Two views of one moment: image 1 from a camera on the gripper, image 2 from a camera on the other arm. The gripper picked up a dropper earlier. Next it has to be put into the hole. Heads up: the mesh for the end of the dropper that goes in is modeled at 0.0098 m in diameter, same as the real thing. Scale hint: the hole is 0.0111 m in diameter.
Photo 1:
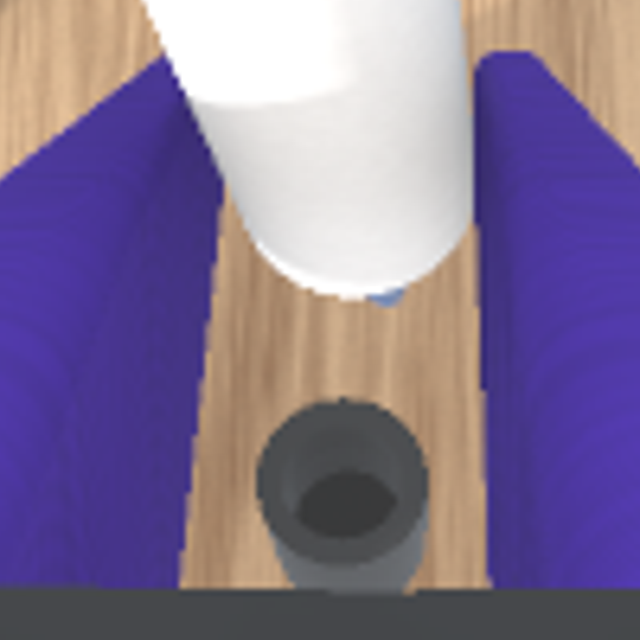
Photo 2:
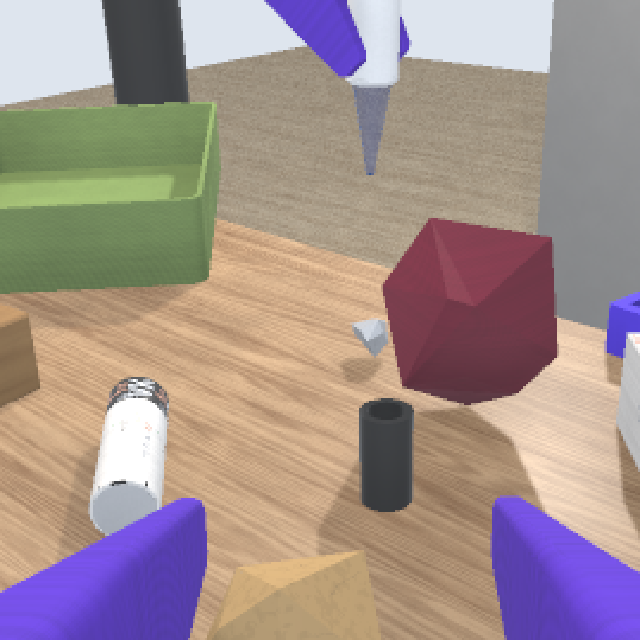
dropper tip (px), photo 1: [387, 292]
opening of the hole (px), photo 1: [342, 481]
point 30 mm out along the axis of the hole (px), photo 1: [331, 413]
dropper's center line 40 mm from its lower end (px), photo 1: [329, 79]
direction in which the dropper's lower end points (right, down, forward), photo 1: [0.12, 0.42, 0.90]
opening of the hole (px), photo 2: [386, 410]
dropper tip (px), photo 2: [370, 174]
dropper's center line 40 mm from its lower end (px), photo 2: [373, 12]
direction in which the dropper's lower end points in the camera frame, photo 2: [0.00, 0.90, 0.43]
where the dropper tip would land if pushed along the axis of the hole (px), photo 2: [371, 415]
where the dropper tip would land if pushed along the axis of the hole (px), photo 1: [396, 496]
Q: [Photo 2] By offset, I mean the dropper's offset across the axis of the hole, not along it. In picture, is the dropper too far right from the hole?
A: No
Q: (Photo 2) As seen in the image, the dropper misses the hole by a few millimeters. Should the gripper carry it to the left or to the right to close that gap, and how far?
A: To the right, 4.4 mm
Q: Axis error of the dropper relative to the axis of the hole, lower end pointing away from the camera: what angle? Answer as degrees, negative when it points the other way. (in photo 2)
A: -2.9
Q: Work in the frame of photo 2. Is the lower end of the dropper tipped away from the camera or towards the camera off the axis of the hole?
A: towards
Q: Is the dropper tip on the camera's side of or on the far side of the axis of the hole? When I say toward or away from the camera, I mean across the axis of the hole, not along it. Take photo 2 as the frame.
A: camera's side
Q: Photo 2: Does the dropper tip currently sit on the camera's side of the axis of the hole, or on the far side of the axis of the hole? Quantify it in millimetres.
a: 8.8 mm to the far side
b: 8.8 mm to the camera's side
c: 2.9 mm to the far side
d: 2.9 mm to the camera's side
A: d
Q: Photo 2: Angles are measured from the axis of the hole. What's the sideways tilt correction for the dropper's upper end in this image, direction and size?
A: Left, 1.6°
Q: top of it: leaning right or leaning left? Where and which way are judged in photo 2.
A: right
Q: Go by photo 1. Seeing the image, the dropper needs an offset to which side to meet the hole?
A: The left
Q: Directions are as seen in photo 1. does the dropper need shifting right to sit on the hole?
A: no
